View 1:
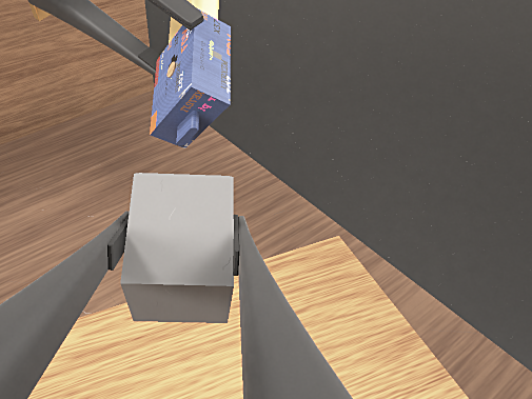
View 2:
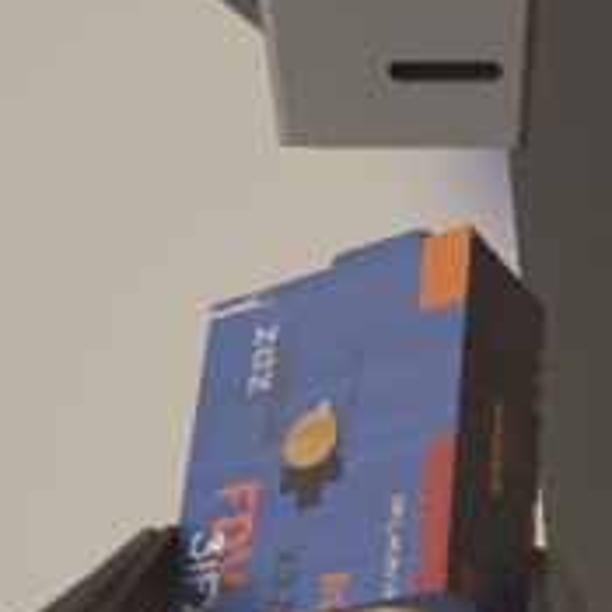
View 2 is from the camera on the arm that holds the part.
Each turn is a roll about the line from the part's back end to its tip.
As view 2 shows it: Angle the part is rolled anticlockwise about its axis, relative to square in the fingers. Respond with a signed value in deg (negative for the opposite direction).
31

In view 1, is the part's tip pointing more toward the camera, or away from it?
toward

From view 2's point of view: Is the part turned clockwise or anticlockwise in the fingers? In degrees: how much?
31° anticlockwise
